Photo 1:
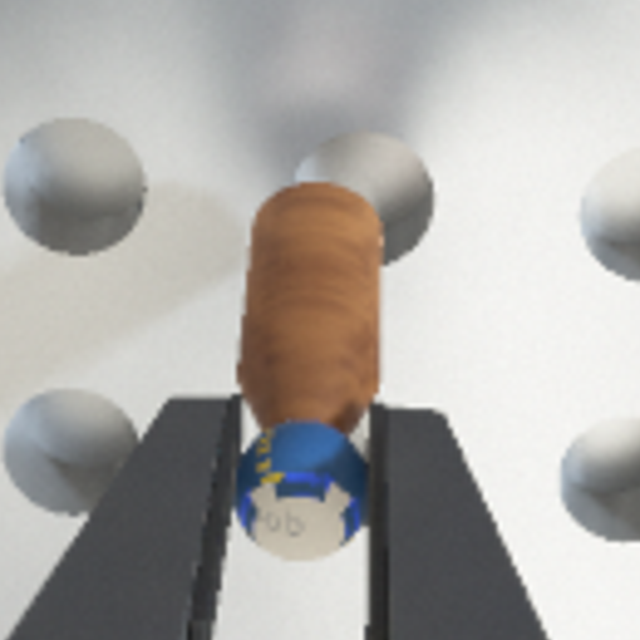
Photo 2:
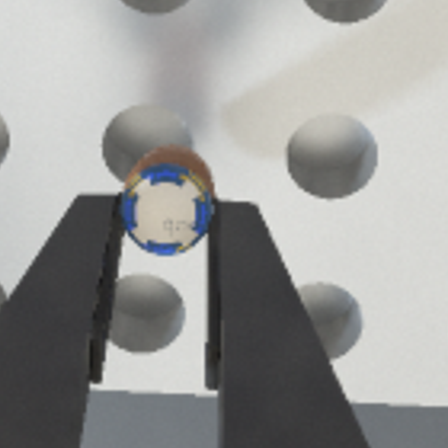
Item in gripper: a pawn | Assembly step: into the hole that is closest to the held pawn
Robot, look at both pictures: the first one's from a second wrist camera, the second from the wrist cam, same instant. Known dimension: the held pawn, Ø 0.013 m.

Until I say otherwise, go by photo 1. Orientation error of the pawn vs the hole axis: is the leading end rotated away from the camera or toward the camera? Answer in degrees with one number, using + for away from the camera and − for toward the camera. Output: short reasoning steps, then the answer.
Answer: Leading end at [317, 232]
30 mm back along its center line: [304, 441]
If it were straight, that would be at [307, 345]
The difference has a component of 103.0 px away from the camera
At about 10.88 px/mm, that's 103.0 / 10.88 = 9.5 mm
Its tail end leans asin(9.5 / 30) = 18° that way, so its leading end points toward the camera
=> -18
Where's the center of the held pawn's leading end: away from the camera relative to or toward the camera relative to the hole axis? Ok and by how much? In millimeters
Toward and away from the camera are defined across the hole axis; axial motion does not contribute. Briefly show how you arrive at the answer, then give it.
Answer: Photo 1: leading end at [317, 232], hole at [362, 200]
Photo 2: leading end at [171, 186], hole at [147, 147]
Let g be the gap along the axis, d the offset away from photo 1's camera, and s the offset to the right in photo 1
s ≈ -4.5 mm
In photo 1 it looks 3.2 mm out along the axis: 0.3 g + 0.95 d + 0.03 s = 3.2
In photo 2 it looks 5.5 mm out along the axis: 0.37 g - 0.93 d + 0.08 s = 5.5
Solving: g = 13.7 mm, d = -0.8 mm
=> toward, 0.8 mm
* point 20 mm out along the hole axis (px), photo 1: [361, 264]
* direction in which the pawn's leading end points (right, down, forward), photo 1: [0.03, -0.55, 0.83]
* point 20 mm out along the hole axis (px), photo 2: [141, 196]
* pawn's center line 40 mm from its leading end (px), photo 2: [165, 212]
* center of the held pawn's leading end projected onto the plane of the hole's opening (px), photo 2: [174, 153]
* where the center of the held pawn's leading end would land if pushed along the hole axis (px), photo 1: [320, 190]
